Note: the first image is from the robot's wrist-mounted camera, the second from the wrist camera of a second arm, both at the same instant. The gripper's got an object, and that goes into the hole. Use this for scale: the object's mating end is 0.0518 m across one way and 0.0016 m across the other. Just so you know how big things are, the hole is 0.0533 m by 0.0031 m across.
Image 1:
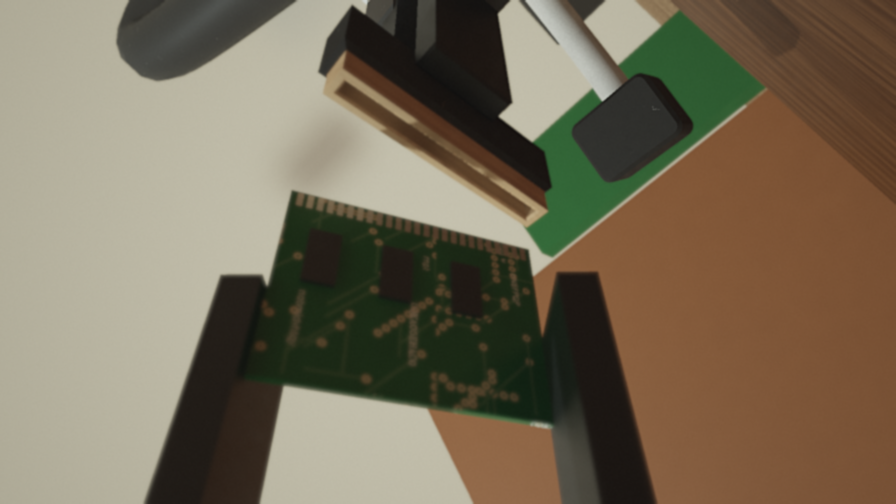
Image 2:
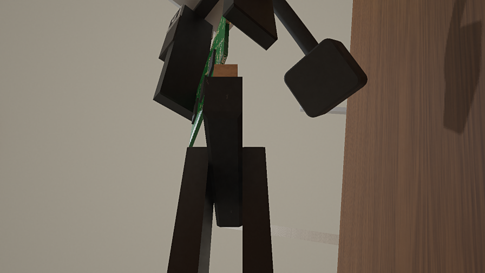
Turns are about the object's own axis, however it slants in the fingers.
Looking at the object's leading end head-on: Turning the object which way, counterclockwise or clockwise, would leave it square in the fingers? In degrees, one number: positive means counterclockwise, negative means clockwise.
-20.0
